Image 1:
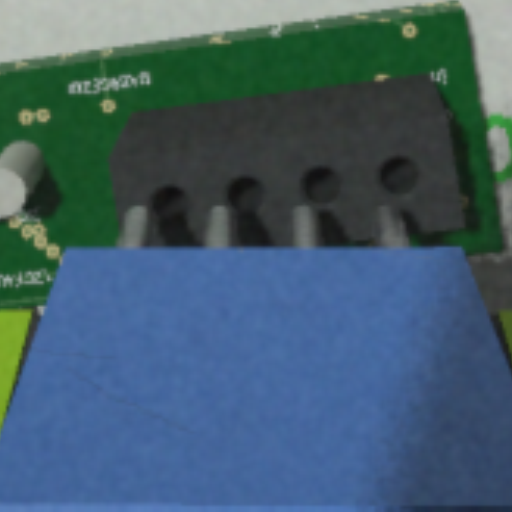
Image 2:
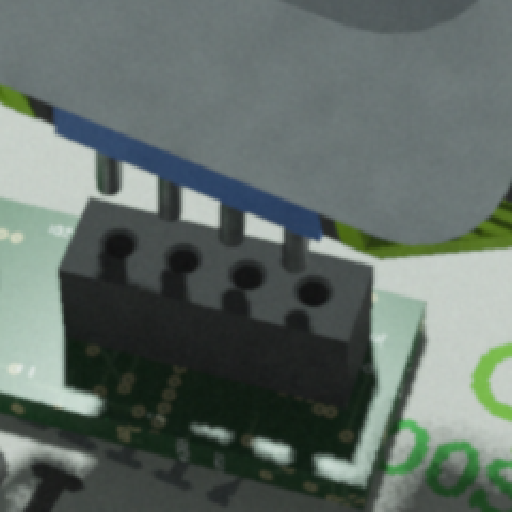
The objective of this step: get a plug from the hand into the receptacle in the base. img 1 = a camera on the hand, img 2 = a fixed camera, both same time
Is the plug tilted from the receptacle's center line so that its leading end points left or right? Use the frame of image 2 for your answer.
left
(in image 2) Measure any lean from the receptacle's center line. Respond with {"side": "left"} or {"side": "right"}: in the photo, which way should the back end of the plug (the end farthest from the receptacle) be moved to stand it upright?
{"side": "left"}
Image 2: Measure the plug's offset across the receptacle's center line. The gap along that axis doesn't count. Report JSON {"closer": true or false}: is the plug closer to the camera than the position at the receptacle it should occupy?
{"closer": false}
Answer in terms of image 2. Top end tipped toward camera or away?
toward
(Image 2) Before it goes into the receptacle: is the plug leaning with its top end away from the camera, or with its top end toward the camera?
toward
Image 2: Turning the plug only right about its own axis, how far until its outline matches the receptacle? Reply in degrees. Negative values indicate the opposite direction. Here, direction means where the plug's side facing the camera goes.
8
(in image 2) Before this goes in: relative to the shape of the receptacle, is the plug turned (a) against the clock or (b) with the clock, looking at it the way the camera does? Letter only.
b
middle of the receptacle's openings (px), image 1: [283, 192]
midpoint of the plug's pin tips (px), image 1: [262, 221]
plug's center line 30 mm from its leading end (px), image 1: [266, 458]
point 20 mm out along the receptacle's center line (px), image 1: [277, 300]
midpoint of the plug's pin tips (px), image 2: [200, 223]
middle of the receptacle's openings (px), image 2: [215, 267]
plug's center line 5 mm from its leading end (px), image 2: [201, 198]
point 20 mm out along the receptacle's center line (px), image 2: [212, 158]
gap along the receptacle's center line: 6.9 mm
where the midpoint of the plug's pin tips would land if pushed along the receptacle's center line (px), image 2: [201, 260]
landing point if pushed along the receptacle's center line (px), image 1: [265, 189]
